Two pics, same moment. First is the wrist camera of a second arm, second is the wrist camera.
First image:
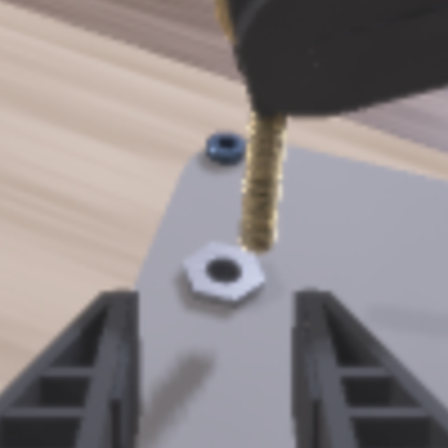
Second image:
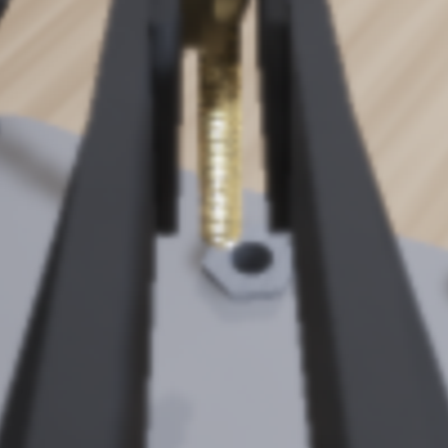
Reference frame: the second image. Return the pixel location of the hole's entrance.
(251, 258)
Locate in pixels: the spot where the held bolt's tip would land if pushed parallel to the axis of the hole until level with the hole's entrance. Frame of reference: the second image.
(221, 277)
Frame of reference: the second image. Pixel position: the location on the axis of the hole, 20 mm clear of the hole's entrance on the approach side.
(251, 147)
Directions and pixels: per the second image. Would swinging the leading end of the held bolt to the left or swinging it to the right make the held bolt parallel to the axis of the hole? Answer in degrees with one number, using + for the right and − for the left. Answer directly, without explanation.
1
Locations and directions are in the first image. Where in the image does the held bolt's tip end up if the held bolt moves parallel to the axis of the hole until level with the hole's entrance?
(249, 287)
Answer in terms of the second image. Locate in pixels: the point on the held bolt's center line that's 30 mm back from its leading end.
(219, 39)
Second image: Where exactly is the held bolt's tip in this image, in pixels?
(220, 233)
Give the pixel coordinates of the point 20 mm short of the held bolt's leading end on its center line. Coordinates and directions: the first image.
(267, 127)
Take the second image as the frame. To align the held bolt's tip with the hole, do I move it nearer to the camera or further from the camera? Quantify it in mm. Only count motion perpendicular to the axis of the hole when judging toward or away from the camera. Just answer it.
Further, 3.1 mm
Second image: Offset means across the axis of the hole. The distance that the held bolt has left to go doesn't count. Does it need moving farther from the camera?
Yes.
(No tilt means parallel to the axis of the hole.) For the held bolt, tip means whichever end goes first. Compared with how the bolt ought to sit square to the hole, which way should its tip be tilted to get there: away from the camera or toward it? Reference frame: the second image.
Away from the camera
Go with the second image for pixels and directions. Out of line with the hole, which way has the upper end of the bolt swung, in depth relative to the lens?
Away from the lens
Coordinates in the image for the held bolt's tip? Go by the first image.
(256, 243)
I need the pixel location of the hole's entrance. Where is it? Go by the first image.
(223, 270)
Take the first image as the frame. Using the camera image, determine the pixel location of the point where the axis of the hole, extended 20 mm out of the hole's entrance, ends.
(237, 162)
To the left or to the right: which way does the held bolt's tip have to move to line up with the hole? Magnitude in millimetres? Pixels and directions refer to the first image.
Left, 4.0 mm
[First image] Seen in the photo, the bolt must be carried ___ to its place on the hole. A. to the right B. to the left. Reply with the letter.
B
